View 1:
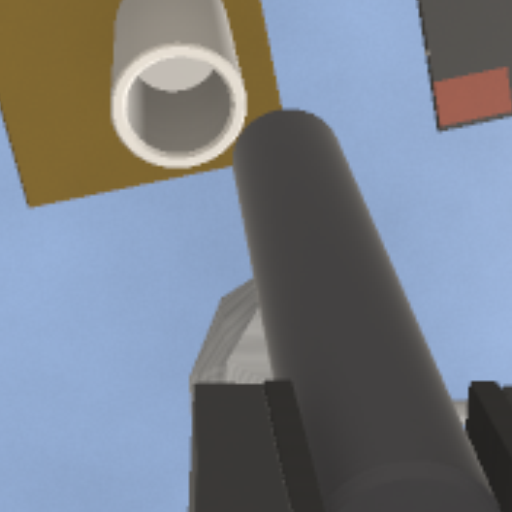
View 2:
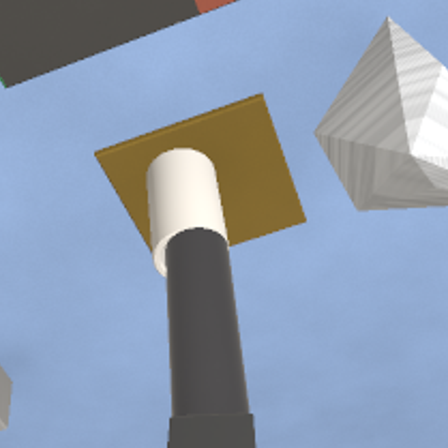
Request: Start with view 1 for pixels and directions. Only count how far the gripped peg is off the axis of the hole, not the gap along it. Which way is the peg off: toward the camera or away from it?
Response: Away from the camera, 4.6 mm.
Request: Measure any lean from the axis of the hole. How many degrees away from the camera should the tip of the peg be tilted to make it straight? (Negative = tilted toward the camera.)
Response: -2.1°
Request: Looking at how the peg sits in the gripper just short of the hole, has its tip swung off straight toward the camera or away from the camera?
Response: Its tip has swung 2.1° away from the camera.
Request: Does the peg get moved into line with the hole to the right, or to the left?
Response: left
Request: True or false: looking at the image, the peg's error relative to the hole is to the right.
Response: True
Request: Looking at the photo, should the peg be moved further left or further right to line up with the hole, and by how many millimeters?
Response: Further left, 13.3 mm
